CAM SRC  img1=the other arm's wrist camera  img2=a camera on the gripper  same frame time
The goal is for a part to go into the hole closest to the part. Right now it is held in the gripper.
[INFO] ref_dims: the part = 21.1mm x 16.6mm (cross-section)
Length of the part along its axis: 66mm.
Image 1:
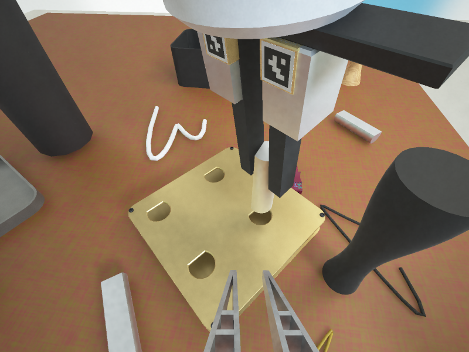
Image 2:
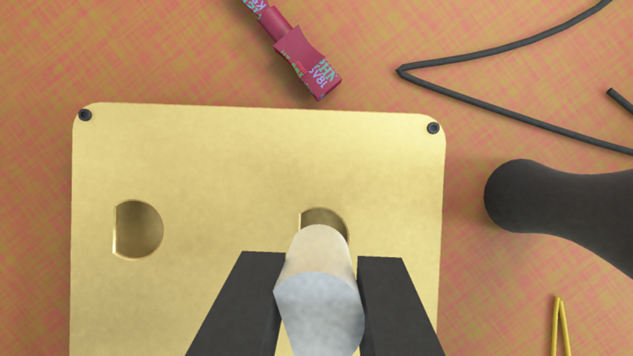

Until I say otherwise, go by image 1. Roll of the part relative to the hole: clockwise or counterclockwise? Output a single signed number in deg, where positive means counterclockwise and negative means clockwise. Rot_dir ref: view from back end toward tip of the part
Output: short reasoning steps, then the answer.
Across its tip, its midline runs from (252, 200) to (269, 206)
Matched to the hole, that would run from (254, 198) to (267, 209)
So it's rolled about 20° counterclockwise
Answer: 20
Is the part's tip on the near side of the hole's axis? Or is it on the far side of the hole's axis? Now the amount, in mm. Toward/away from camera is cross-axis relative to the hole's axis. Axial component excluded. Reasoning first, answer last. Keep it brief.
Tip at (260, 203), hole at (260, 214)
Gap along the axis ≈ 21.8 mm
Pushed straight in, it lands at (259, 215)
Its miss has a component of 1.6 px to the near side
Scale that way ≈ 0.85 px/mm
Offset = 1.6 / 0.85 = 1.9 mm
Answer: Near side, 1.9 mm
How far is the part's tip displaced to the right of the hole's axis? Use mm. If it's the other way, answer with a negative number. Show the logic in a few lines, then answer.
Tip at (260, 203), hole at (260, 214)
Gap along the axis ≈ 21.8 mm
Pushed straight in, it lands at (259, 215)
Its miss has a component of 0.7 px left
Scale that way ≈ 1.0 px/mm
Offset = 0.7 / 1.0 = 0.7 mm
Answer: -0.7
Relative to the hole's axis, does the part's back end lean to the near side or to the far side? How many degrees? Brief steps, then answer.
If it were straight, the part would be seen about 35° from end-on
It's seen about 35° from end-on
Its back end leans 35 - 35 = 0°
Answer: 0°
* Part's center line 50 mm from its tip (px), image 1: (265, 166)
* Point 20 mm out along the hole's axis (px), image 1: (261, 203)
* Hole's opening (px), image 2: (318, 237)
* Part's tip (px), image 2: (318, 254)
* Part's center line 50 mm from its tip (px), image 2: (315, 298)
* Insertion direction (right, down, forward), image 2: [0.02, -0.05, 1.00]
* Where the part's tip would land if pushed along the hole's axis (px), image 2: (319, 242)
